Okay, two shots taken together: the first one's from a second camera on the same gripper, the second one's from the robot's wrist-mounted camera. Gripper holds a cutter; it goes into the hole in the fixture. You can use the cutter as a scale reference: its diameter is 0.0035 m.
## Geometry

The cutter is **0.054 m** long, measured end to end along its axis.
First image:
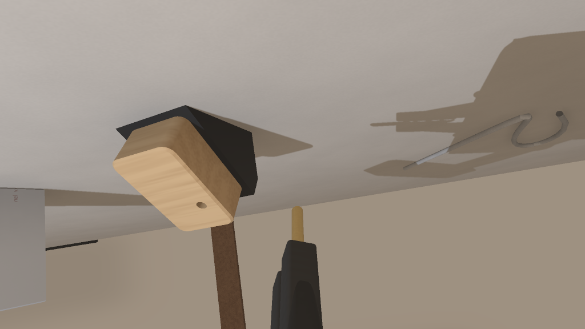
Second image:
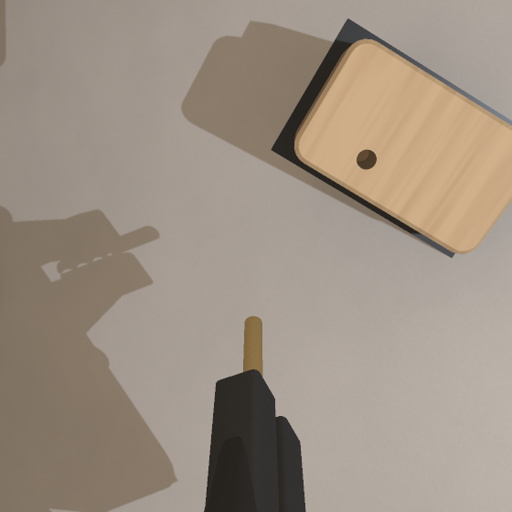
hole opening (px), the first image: (201, 205)
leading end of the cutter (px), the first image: (297, 209)
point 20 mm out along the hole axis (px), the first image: (184, 253)
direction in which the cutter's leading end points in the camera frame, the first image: [0.00, -0.52, 0.86]
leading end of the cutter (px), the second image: (253, 321)
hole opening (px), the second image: (366, 159)
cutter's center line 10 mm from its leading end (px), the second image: (253, 355)
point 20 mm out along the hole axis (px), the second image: (380, 173)
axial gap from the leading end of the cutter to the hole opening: 8 mm
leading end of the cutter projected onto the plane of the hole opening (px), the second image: (256, 307)
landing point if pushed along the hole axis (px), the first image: (299, 190)
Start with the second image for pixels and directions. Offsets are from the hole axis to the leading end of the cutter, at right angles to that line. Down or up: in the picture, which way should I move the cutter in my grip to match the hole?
up
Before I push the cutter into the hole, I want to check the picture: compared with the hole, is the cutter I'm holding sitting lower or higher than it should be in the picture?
lower
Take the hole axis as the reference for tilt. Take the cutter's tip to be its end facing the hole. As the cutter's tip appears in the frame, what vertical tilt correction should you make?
Tip tilted down
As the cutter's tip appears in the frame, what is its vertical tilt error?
Tip tilted up
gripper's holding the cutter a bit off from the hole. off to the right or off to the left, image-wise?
to the left
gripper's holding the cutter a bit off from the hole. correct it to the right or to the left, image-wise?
to the right
